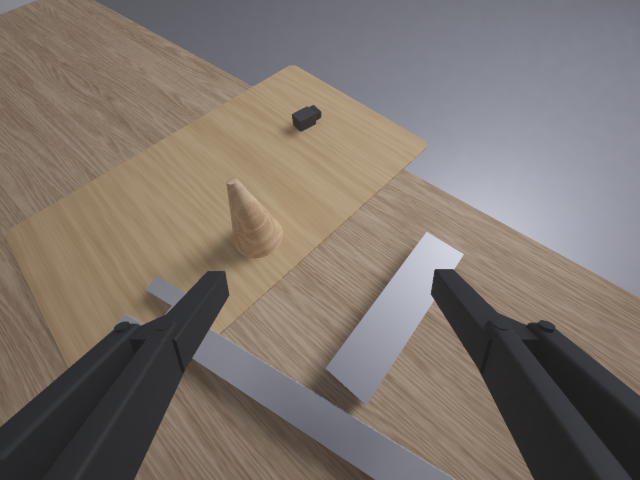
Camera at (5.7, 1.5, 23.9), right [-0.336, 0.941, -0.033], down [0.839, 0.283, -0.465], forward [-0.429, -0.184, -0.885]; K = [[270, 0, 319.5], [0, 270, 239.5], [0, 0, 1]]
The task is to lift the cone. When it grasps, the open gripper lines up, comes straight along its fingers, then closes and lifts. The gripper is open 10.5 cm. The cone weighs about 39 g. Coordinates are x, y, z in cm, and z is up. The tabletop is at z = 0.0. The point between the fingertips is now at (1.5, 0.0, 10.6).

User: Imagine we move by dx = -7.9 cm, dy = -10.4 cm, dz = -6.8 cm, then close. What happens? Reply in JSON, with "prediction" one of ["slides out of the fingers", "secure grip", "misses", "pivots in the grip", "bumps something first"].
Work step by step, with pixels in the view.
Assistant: Open fingertips: (194, 195) and (306, 193)
Their height above the table: 3.9 cm
Way in: clear.
The fingers overlap it by 4.4 cm from their tips.
Width at the pads: 2.5 cm
Once gripped, the pads press on it about 20° from head-on.
Weight: about 39 g
Center of mass: (252, 223)
The pads can hold that.
Answer: {"prediction": "secure grip"}
